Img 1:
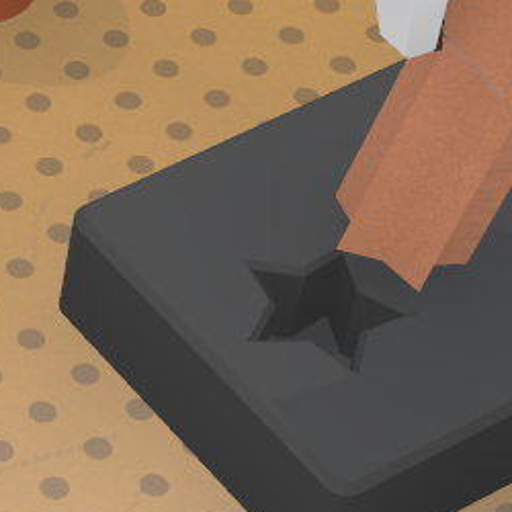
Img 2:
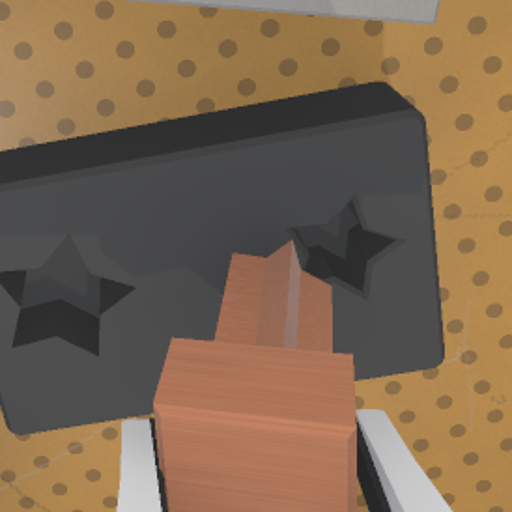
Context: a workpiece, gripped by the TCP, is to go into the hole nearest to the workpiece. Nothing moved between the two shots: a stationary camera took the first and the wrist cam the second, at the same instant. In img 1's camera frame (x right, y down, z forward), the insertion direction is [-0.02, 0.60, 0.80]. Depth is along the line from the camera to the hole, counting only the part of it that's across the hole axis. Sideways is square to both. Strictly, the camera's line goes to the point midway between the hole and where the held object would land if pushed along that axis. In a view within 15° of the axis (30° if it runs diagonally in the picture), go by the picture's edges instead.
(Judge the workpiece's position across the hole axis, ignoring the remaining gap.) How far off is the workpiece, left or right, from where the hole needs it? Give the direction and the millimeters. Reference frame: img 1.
5.9 mm right

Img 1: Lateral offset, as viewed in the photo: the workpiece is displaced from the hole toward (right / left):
Right

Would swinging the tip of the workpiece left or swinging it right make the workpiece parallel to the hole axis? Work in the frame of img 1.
right

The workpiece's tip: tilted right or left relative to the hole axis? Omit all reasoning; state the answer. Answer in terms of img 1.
left

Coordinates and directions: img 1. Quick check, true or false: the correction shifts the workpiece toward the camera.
True

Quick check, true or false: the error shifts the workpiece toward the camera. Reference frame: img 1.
False

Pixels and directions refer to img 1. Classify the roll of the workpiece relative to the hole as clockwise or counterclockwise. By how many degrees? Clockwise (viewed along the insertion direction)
5.7° clockwise

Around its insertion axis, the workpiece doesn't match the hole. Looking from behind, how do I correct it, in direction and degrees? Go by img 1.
Counter-clockwise by 5.7°

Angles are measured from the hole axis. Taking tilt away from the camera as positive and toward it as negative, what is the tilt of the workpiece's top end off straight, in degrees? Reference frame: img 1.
+11.4°

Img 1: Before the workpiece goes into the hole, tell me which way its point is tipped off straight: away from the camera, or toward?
Toward

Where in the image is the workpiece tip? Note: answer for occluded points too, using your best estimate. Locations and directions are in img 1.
(394, 240)

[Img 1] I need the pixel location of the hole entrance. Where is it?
(323, 304)

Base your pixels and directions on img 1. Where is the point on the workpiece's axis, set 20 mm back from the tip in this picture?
(468, 106)

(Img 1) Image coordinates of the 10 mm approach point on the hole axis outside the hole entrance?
(339, 244)

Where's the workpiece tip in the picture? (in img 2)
(277, 282)

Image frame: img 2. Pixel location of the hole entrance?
(341, 252)

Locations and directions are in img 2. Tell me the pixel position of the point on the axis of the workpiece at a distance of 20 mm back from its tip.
(269, 358)

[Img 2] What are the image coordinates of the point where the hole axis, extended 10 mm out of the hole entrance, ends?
(360, 284)

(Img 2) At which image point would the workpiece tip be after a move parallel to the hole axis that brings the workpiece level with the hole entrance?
(274, 275)

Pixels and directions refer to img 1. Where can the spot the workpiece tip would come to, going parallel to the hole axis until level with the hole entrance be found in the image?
(390, 253)
